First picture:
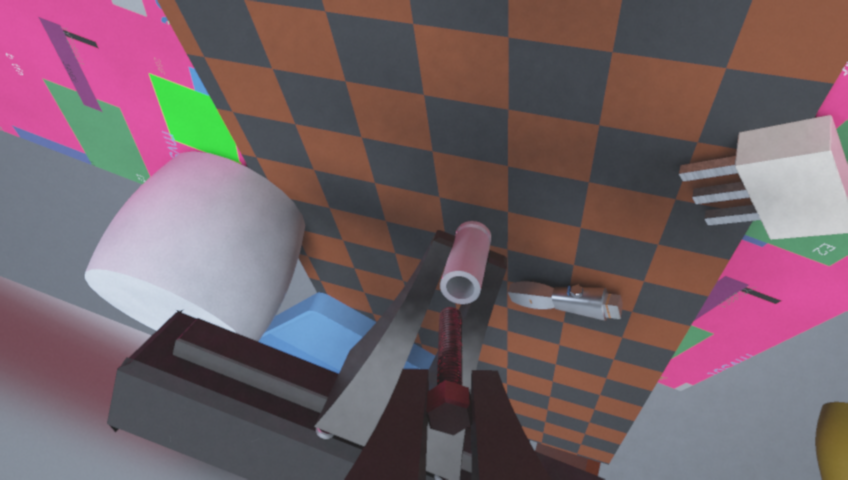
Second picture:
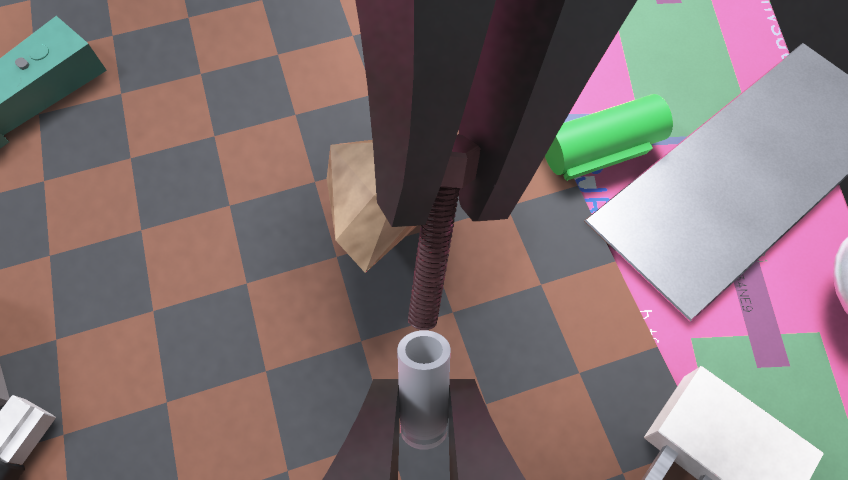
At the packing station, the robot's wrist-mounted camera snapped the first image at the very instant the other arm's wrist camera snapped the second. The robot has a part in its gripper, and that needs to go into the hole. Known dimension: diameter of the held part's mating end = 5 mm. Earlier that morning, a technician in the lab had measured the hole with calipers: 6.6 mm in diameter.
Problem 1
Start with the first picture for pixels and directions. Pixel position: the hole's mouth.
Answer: [460, 287]

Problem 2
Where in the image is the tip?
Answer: [450, 315]

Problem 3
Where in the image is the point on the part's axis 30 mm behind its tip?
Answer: [449, 413]

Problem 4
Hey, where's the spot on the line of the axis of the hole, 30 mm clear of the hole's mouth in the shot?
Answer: [436, 380]

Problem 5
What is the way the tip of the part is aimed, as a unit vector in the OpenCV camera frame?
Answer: [0.04, -0.47, 0.88]

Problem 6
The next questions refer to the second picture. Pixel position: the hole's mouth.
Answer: [423, 349]

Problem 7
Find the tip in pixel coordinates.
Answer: [422, 321]

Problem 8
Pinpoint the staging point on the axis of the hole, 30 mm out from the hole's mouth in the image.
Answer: [423, 206]

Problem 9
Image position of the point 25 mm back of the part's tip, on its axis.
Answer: [443, 183]

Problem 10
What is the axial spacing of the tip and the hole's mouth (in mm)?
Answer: 8 mm

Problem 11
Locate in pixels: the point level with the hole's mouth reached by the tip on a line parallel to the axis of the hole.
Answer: [422, 356]

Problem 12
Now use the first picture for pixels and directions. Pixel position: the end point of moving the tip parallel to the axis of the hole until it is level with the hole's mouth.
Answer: [456, 292]

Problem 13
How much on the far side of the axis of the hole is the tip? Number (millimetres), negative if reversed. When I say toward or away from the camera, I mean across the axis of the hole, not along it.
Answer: 2

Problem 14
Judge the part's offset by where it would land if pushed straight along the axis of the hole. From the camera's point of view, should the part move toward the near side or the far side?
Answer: Toward the near side.

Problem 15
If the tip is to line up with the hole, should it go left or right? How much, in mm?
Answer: right, 1 mm

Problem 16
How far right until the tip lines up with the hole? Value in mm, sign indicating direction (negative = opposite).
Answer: 1

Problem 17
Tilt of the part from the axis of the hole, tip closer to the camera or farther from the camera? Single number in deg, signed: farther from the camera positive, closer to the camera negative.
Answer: 6

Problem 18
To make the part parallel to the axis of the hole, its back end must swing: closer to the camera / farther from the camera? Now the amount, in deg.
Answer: farther, 6 degrees

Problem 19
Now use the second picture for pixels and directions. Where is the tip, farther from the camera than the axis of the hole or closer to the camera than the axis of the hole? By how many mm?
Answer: closer, 2 mm
